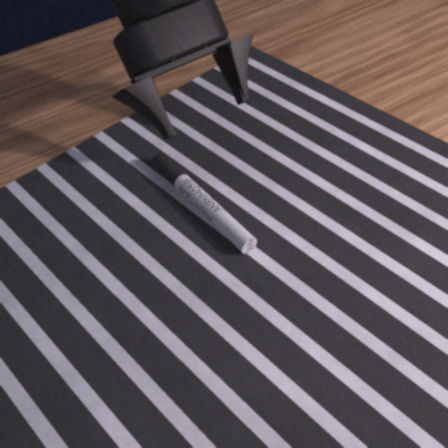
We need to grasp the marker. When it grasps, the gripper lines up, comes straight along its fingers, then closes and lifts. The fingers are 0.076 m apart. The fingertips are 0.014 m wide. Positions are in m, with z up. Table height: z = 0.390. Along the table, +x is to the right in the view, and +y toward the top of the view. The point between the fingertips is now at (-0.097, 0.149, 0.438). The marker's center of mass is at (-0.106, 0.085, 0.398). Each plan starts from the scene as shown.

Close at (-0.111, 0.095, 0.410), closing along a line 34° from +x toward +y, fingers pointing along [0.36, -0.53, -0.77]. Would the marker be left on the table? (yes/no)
yes

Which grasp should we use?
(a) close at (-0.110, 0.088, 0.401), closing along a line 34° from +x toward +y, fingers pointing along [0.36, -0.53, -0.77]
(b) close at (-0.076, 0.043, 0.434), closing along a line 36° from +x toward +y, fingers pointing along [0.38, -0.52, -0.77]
(a)

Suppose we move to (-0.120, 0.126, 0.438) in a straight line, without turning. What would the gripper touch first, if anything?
Nothing

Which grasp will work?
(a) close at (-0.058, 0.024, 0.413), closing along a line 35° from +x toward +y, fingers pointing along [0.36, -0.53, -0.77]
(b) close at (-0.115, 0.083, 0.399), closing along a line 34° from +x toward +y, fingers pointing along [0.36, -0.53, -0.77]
(b)

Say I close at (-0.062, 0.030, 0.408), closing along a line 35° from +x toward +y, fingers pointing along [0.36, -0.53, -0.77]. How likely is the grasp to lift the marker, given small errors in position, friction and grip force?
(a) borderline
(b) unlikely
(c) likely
a

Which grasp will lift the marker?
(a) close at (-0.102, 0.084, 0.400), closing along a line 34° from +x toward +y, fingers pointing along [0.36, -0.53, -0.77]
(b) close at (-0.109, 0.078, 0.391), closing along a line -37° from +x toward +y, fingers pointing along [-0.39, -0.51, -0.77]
(a)

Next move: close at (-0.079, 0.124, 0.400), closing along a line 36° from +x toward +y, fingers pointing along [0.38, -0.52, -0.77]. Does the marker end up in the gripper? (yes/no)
no
